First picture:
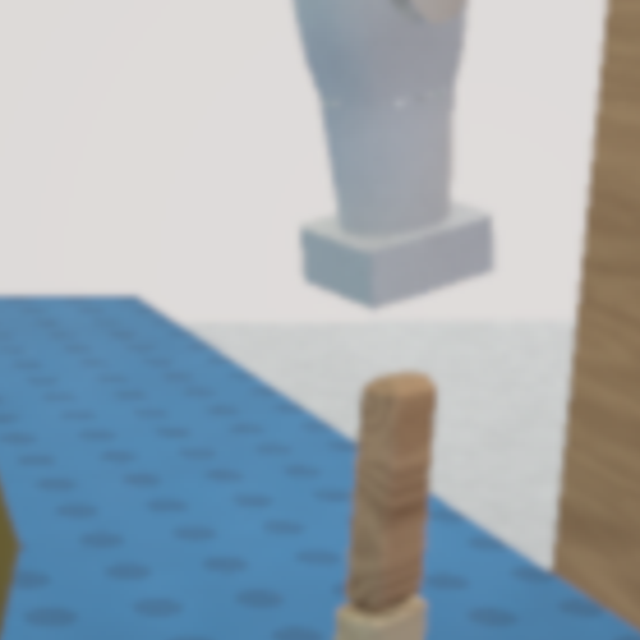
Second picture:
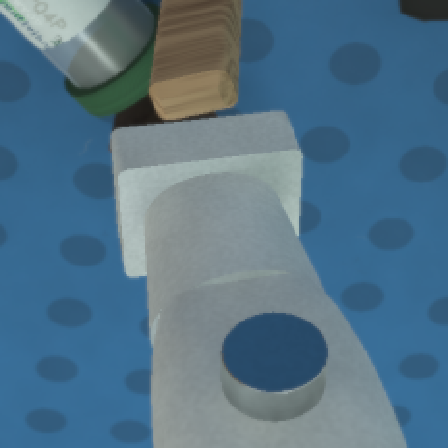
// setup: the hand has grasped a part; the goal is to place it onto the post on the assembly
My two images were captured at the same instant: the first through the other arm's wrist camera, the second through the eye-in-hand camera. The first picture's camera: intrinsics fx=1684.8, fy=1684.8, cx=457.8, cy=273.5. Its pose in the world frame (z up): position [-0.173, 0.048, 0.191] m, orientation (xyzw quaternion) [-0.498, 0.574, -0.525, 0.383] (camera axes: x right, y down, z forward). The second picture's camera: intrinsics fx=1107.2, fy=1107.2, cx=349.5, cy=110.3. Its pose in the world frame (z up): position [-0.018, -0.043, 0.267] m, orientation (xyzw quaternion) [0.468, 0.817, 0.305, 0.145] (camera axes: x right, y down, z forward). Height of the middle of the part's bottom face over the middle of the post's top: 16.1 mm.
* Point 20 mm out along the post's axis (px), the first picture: [411, 250]
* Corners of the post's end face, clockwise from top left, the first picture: [374, 377], [407, 369], [427, 373], [394, 381]
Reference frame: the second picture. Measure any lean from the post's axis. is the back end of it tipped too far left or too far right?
right
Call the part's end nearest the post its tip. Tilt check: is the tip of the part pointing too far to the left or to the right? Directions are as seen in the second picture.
left
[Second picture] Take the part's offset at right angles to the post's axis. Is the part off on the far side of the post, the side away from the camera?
No
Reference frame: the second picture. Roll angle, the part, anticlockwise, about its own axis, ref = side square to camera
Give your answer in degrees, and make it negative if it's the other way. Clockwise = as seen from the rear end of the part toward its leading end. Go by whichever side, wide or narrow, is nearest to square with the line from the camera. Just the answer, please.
-11
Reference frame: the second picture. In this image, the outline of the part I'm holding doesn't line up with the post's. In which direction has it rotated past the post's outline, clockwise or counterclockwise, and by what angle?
Clockwise, 18°.
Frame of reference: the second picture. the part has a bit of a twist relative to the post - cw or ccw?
cw
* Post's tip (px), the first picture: [401, 375]
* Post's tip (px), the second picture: [192, 103]
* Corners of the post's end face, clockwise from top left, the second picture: [159, 99], [217, 87], [224, 106], [168, 118]
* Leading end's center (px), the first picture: [399, 276]
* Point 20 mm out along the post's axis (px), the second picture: [183, 193]
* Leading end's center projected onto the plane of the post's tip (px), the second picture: [207, 101]
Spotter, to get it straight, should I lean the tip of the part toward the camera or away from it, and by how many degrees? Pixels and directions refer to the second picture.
Toward the camera, 5°
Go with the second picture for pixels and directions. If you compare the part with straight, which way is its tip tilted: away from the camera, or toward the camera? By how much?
Away from the camera, 5 degrees
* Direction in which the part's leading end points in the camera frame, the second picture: [-0.27, -0.58, 0.77]
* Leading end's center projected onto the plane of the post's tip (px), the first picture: [391, 377]
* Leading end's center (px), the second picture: [201, 172]
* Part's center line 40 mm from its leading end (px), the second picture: [259, 388]
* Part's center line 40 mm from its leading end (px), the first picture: [383, 21]
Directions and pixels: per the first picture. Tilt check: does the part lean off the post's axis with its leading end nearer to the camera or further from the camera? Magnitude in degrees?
Further, 11 deg
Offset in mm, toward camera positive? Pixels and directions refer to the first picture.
1.8 mm
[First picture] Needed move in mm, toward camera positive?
-1.8 mm
